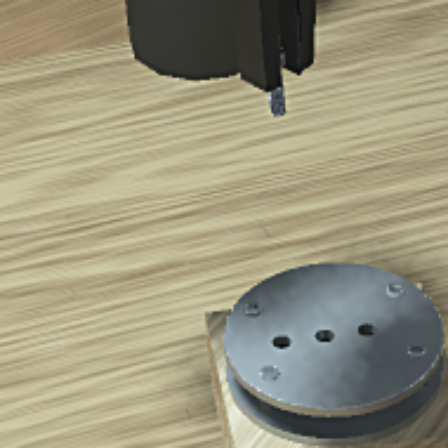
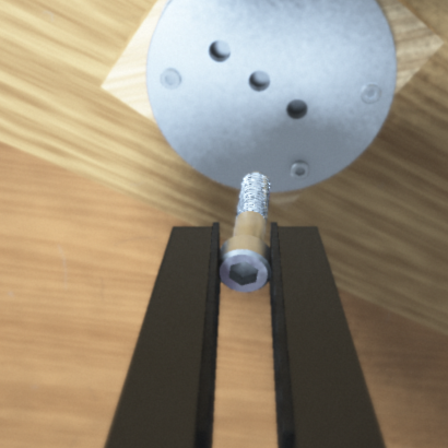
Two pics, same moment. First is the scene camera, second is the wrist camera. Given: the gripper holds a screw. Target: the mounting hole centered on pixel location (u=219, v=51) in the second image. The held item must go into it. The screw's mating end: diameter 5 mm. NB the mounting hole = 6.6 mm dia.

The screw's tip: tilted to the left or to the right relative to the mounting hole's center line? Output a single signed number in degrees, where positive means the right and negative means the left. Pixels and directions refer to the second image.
+5.1
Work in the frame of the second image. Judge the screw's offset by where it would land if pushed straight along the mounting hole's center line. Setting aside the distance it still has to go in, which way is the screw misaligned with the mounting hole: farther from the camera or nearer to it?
Nearer
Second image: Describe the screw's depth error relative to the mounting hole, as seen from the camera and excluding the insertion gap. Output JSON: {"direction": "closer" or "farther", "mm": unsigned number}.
{"direction": "closer", "mm": 5.8}
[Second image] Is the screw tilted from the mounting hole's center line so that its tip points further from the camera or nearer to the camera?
Nearer
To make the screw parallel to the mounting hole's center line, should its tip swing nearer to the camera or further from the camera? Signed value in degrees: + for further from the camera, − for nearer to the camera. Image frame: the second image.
+2.0
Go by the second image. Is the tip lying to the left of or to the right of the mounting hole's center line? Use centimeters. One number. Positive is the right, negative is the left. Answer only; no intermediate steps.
+0.91
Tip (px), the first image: (278, 112)
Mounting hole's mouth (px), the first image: (281, 342)
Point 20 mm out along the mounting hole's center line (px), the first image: (279, 298)
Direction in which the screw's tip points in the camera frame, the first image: [-0.05, 0.66, 0.75]
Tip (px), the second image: (256, 183)
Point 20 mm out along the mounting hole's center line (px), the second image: (217, 75)
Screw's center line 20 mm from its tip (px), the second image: (246, 254)
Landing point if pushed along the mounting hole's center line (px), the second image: (251, 33)
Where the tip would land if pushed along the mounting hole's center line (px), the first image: (289, 321)
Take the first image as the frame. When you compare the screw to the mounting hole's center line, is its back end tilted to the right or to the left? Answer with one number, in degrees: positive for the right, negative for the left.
-2.4
